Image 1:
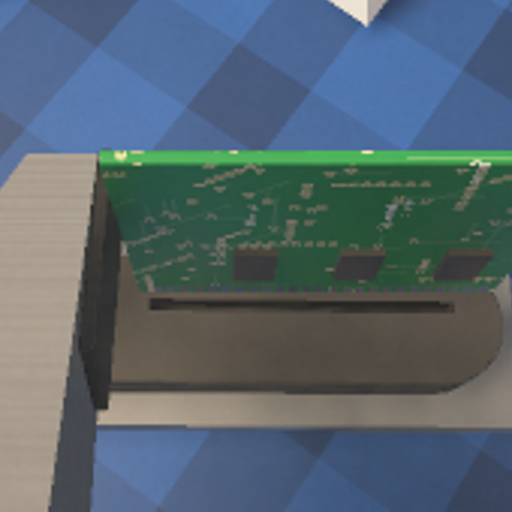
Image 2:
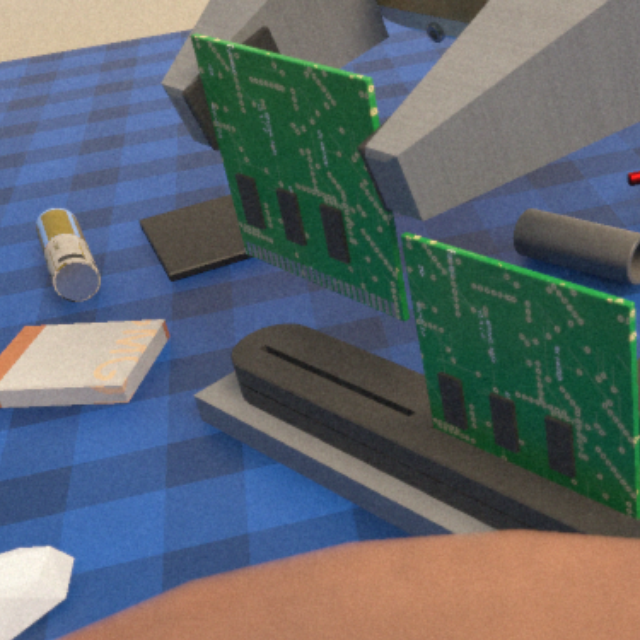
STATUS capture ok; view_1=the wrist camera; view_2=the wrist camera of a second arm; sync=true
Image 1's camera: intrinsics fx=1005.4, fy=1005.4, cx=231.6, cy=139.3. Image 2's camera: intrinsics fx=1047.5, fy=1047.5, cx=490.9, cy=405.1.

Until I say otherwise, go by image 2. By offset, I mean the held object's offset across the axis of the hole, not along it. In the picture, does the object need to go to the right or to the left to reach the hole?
It needs to go to the left.

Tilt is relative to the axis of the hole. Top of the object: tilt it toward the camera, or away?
Away

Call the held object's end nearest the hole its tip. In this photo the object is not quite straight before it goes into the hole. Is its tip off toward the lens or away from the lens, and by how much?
Away from the lens, 3°

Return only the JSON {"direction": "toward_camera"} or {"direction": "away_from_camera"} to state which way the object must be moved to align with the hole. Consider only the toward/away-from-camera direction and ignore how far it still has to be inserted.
{"direction": "toward_camera"}
